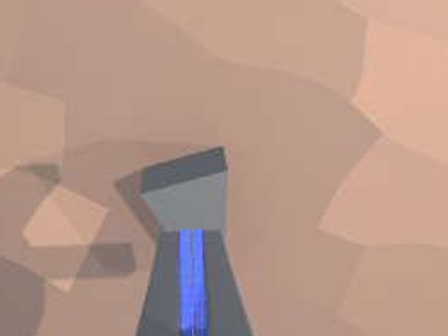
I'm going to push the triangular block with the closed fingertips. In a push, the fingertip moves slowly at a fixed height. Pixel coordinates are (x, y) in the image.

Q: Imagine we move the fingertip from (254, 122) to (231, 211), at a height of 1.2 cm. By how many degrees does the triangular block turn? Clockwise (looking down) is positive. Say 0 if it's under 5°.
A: 0
